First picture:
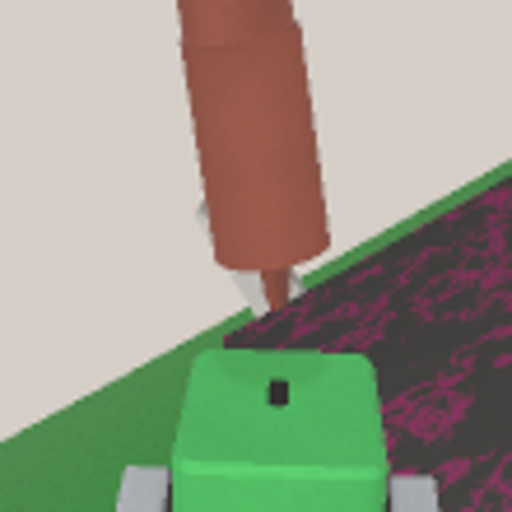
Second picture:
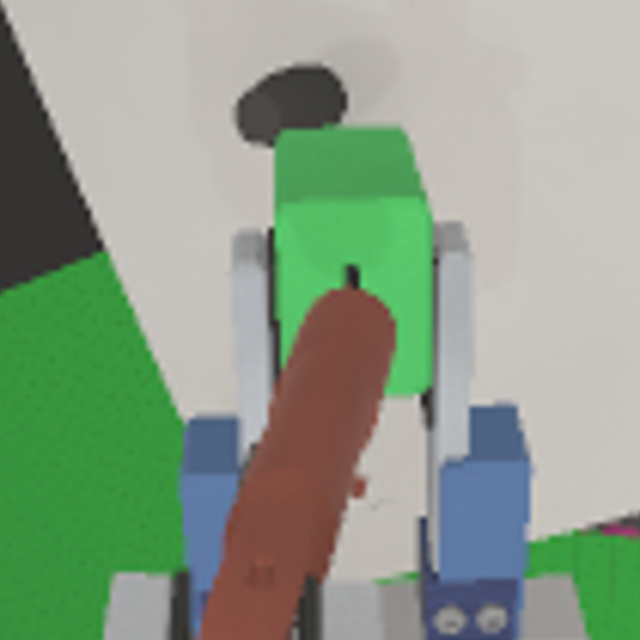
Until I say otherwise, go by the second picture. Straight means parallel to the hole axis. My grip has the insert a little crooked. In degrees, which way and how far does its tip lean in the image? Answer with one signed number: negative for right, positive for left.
-10°

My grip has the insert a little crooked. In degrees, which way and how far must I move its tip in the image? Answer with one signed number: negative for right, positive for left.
10°

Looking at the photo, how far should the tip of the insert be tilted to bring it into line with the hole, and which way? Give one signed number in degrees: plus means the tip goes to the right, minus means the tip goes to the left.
-10°
